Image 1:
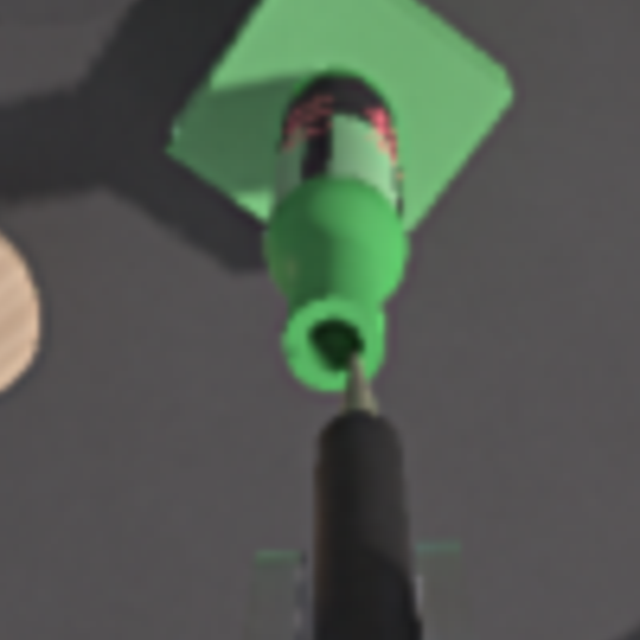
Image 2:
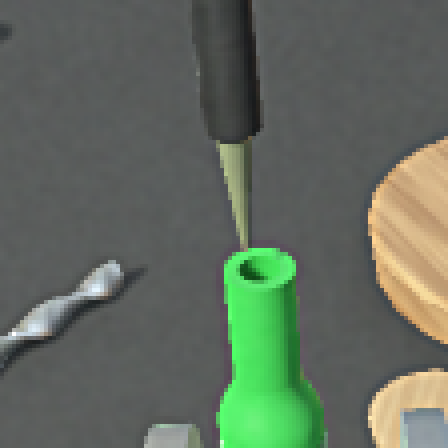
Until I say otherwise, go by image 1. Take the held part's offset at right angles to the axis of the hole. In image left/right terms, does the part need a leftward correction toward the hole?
Yes
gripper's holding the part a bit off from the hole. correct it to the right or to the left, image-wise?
to the left
